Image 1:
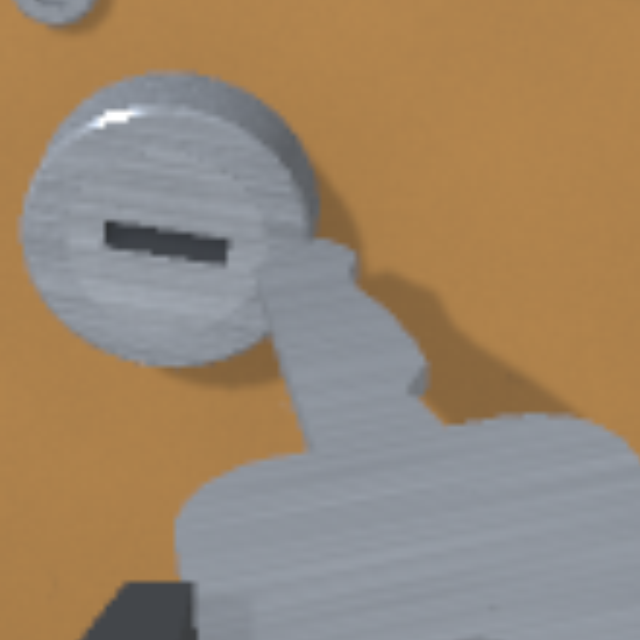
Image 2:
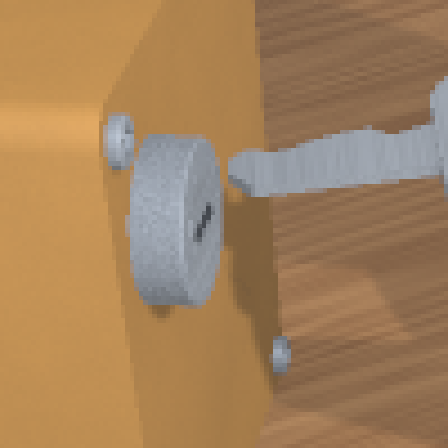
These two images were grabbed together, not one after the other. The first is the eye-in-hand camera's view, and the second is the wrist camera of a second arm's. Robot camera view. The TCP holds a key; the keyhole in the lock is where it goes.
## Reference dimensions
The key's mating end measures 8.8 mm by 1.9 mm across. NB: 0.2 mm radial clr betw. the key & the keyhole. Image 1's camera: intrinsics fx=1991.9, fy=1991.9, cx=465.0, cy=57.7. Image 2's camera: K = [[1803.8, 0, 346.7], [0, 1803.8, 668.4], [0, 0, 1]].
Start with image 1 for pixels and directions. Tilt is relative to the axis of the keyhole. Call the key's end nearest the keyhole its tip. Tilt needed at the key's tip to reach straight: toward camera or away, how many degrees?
Toward, 4°
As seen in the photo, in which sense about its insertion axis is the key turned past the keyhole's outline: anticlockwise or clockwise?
anticlockwise
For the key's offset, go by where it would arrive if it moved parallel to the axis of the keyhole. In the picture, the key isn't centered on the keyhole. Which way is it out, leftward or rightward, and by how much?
Rightward, 10 mm
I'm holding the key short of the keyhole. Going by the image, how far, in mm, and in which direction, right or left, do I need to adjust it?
10 mm, left
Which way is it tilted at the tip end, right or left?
left
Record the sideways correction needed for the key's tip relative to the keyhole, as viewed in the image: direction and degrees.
Right, 14°
